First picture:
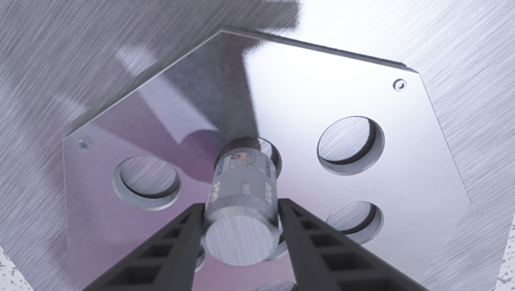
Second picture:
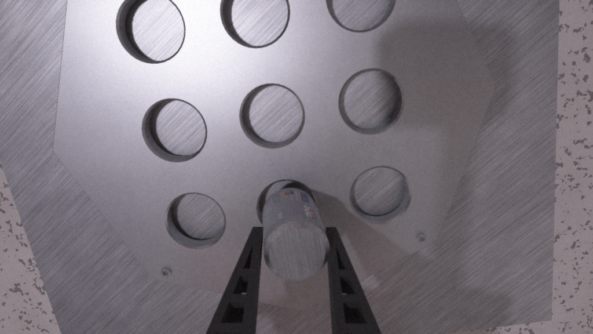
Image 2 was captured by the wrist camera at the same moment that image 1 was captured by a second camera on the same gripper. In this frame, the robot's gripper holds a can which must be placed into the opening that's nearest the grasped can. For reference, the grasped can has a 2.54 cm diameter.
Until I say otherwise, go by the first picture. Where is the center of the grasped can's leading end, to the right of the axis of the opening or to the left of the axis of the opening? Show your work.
Leading end at (245, 171), opening at (248, 166)
Gap along the axis ≈ 4.1 mm
Pushed straight in, it lands at (245, 166)
Its miss has a component of 2.7 px to the left
Scale that way ≈ 2.31 px/mm
Offset = 2.7 / 2.31 = 1.2 mm
So: Left
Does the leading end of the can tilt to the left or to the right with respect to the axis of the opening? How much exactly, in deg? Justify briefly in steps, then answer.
Leading end at (245, 171)
30 mm back along its center line: (241, 219)
If it were straight, that would be at (249, 219)
The difference has a component of 7.6 px to the left
At about 2.92 px/mm, that's 7.6 / 2.92 = 2.6 mm
Its tail end leans asin(2.6 / 30) = 5° that way, so its leading end points to the right
So: Right, 5°
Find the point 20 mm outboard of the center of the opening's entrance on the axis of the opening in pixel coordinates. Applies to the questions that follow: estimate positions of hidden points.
(250, 194)
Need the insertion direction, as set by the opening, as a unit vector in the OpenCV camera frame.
[-0.06, -0.48, 0.88]
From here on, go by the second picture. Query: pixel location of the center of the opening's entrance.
(287, 208)
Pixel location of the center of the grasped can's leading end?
(289, 211)
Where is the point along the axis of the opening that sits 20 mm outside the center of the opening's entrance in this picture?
(286, 226)
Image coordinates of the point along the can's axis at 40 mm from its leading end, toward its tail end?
(297, 253)
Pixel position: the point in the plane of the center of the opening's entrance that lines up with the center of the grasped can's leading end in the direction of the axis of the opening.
(289, 208)
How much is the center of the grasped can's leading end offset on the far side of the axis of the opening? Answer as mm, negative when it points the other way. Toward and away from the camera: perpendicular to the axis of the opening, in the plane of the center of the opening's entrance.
-0.1
